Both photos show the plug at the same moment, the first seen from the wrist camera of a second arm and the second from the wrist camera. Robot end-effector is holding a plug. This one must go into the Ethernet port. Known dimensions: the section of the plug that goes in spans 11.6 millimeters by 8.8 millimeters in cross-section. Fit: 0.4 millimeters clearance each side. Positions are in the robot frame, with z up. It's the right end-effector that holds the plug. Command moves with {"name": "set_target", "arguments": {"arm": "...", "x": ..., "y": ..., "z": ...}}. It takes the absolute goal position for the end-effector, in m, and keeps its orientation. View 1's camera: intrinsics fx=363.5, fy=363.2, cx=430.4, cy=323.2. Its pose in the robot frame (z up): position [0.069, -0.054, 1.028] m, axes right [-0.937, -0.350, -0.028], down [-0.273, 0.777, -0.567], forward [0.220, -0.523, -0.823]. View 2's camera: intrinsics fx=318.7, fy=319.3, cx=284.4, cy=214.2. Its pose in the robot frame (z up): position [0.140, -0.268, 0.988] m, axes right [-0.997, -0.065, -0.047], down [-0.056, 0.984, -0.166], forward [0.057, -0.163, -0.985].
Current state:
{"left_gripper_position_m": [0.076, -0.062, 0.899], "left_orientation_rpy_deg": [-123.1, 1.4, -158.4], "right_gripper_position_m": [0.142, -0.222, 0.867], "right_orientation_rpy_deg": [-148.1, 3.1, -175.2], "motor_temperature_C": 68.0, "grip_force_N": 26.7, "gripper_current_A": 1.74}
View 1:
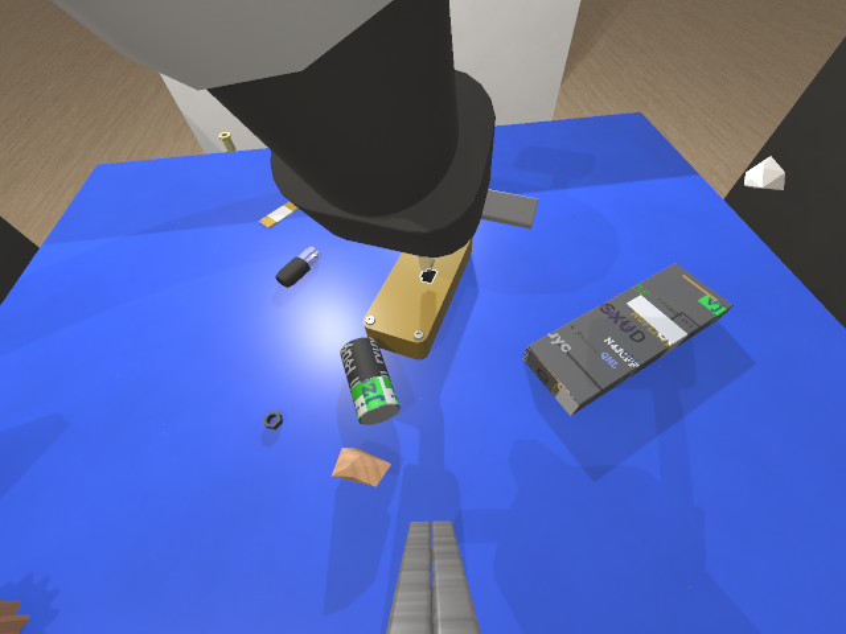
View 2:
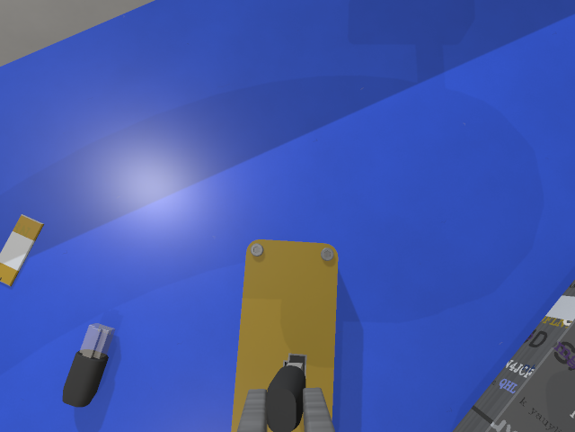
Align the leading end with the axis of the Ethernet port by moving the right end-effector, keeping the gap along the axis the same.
{"name": "set_target", "arguments": {"arm": "right", "x": 0.142, "y": -0.222, "z": 0.867}}
